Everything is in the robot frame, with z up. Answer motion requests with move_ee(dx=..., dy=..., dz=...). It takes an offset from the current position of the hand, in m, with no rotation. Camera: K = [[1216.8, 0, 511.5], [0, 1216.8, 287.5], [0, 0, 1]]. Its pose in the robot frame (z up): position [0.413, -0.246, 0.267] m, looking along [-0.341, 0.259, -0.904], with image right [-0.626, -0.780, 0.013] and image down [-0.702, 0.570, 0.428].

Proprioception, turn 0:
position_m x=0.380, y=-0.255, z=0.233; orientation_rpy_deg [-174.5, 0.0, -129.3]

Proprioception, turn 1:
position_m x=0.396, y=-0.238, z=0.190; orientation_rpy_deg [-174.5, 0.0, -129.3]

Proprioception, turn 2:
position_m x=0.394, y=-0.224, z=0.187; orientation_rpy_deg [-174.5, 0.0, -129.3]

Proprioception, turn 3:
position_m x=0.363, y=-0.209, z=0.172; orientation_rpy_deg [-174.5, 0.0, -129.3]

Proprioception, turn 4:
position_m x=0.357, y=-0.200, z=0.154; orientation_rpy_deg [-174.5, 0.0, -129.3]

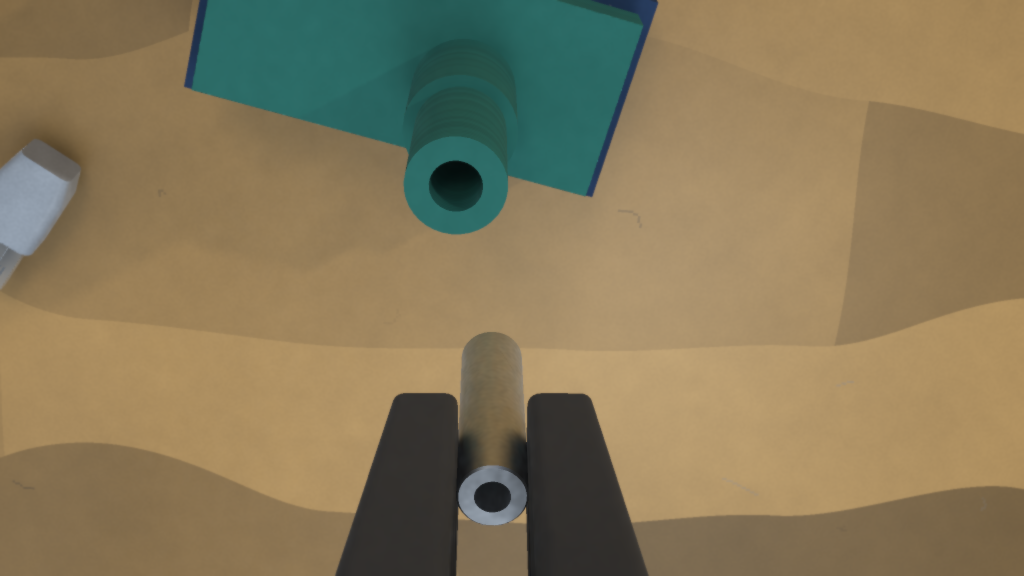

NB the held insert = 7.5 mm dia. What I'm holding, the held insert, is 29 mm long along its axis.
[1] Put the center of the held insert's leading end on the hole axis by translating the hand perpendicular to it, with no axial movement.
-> move_ee(dx=0.009, dy=0.000, dz=0.000)

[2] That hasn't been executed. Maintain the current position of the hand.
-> move_ee(dx=0.000, dy=0.000, dz=0.000)
